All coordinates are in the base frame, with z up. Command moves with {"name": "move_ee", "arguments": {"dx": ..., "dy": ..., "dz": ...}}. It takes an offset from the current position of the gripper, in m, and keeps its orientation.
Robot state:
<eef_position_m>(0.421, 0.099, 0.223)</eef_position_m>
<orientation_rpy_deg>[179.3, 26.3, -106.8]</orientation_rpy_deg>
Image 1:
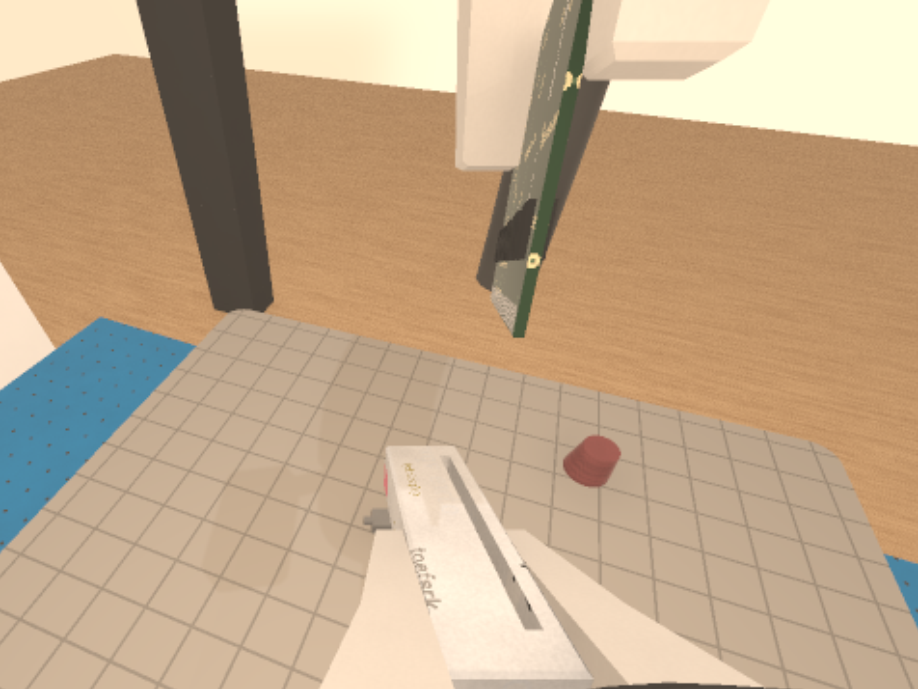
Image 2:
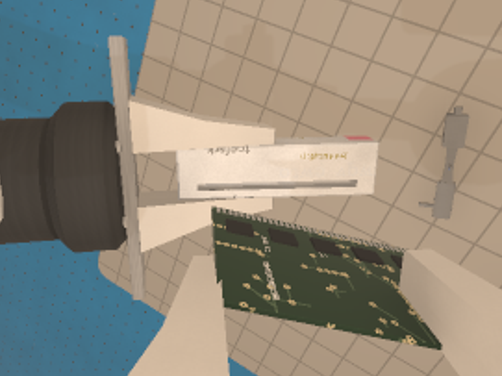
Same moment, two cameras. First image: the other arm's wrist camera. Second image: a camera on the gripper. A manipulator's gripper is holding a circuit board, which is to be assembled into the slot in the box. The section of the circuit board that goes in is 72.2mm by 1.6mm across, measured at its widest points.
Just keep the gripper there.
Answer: {"name": "move_ee", "arguments": {"dx": 0.000, "dy": 0.000, "dz": 0.000}}
